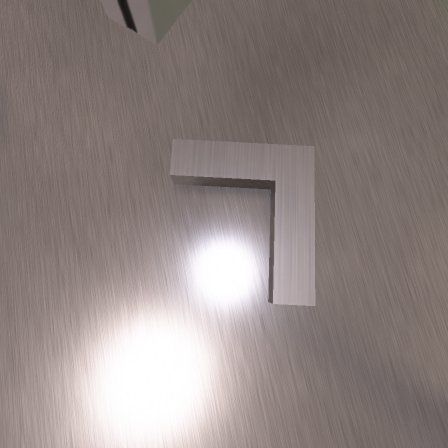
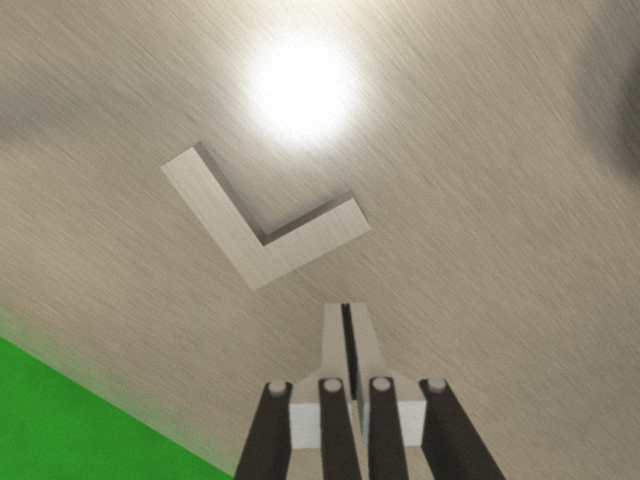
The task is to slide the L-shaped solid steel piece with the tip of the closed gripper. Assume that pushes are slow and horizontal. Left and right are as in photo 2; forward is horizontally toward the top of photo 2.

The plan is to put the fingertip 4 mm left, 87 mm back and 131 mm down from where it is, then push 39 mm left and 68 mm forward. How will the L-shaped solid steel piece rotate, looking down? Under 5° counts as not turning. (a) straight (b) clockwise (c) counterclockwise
a
